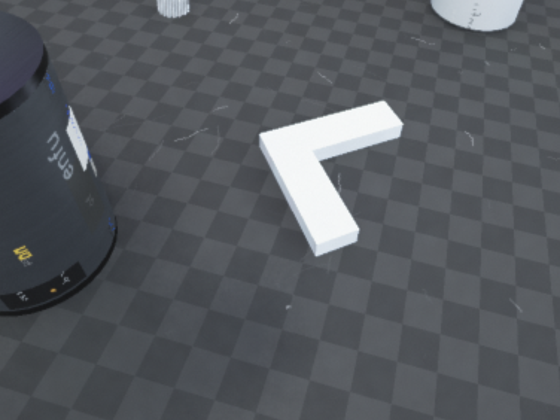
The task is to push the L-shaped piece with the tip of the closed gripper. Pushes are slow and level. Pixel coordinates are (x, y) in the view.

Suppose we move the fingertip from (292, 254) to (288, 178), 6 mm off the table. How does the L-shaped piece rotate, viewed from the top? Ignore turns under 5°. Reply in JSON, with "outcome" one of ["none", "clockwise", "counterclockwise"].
{"outcome": "none"}
